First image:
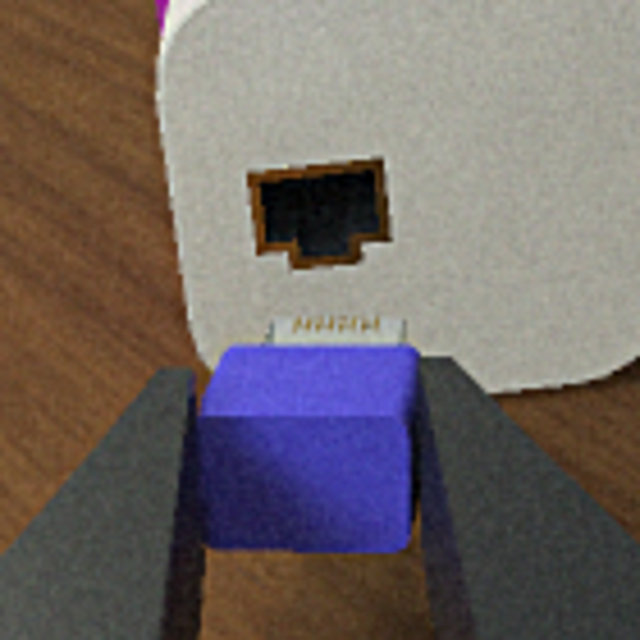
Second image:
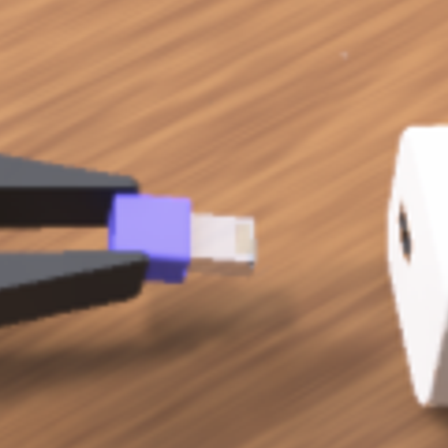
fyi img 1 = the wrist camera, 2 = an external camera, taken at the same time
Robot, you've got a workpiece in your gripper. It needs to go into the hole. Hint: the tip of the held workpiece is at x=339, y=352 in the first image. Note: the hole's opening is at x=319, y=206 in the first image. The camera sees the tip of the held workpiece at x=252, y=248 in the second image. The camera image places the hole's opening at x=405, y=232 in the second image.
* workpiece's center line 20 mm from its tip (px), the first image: x=317, y=429
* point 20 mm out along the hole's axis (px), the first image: x=324, y=282
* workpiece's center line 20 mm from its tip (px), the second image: x=165, y=240
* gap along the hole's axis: 35.7 mm
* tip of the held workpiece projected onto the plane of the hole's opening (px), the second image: x=405, y=236
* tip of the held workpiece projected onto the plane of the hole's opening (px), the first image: x=329, y=207
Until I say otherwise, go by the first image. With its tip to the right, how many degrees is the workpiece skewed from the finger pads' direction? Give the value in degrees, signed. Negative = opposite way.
7
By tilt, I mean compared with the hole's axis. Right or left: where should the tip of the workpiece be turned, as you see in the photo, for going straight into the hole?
left
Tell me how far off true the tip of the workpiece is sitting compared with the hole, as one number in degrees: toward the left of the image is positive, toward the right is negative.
-6°
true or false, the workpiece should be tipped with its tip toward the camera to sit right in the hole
true
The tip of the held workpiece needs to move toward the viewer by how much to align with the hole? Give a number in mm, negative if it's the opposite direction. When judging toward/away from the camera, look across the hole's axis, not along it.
0.1
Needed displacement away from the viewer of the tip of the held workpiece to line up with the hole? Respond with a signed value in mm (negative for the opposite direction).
-0.1
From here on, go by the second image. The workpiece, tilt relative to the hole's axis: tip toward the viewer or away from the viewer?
away
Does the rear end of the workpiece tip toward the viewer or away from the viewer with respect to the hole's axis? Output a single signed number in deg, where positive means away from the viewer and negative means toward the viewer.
-3
